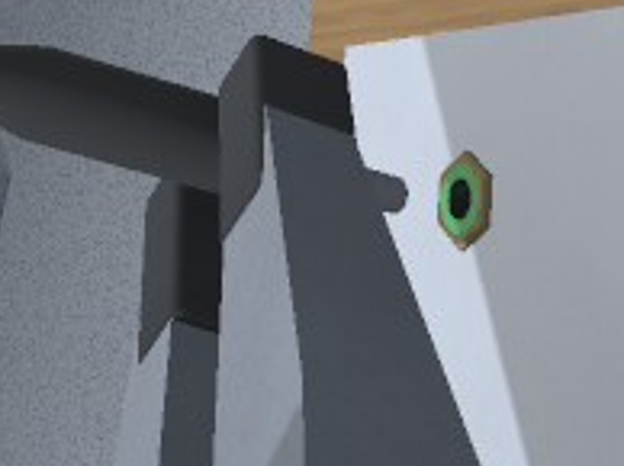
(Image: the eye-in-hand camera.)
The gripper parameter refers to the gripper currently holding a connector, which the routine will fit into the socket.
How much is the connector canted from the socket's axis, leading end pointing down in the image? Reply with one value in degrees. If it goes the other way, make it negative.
4
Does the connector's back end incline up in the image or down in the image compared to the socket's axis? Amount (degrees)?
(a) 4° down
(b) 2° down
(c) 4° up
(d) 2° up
c
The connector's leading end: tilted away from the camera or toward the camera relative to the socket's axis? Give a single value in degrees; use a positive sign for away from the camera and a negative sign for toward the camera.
-6
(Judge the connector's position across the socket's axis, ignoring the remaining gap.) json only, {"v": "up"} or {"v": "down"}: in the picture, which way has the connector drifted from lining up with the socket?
{"v": "down"}
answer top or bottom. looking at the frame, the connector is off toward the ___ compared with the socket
bottom
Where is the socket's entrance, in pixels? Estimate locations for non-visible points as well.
(459, 199)
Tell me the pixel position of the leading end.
(402, 197)
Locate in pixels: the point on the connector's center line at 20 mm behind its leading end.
(243, 151)
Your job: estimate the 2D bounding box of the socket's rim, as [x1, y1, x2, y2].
[448, 177, 471, 220]
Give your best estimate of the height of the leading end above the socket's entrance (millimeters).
8.5 mm
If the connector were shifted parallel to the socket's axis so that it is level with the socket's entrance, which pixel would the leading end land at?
(463, 210)
